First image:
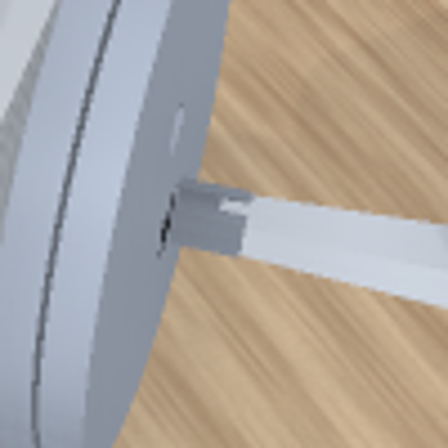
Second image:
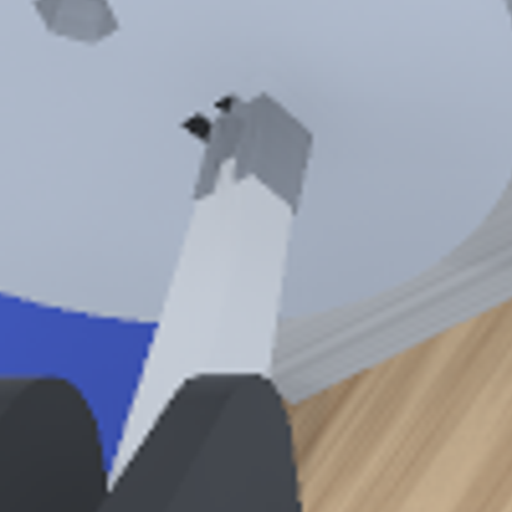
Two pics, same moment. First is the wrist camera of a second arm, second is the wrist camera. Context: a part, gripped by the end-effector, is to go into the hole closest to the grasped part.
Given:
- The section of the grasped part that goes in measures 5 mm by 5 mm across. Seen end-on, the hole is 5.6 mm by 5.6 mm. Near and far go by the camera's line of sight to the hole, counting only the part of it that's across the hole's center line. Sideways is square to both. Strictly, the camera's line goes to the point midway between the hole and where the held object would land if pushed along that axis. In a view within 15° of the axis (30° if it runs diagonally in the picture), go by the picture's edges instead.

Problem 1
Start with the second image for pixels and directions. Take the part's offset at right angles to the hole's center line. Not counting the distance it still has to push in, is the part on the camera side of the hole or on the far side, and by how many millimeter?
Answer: On the camera side, 1.6 mm.

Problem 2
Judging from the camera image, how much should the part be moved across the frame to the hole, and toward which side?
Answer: 1.8 mm toward the left

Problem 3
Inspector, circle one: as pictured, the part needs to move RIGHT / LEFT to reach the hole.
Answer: Left
